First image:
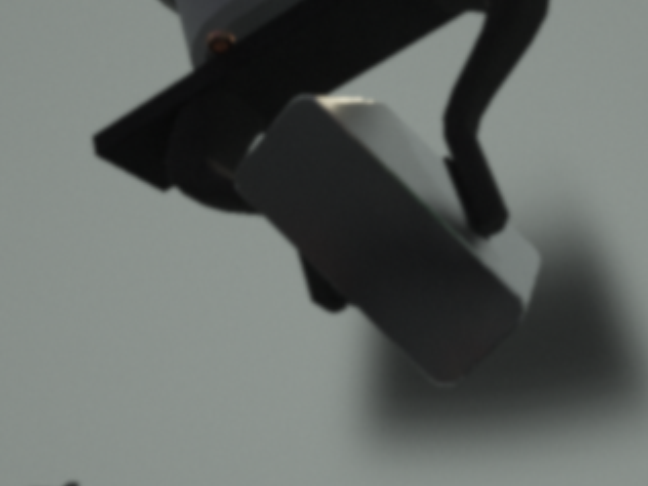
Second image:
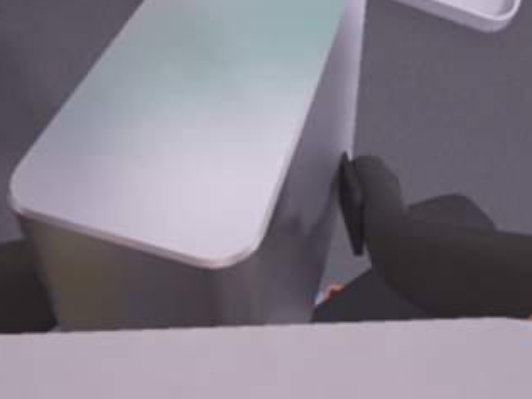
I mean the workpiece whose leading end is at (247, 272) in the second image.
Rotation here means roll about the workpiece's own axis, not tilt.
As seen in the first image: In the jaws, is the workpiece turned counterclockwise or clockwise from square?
counterclockwise
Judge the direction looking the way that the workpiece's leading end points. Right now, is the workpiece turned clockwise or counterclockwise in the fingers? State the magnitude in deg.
clockwise, 19 deg
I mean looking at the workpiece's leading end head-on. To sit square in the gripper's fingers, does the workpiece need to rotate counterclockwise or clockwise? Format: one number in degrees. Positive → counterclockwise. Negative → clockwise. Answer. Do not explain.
-19
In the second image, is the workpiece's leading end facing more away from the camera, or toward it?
away
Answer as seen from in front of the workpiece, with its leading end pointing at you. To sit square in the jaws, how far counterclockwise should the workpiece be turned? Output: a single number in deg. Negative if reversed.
-19
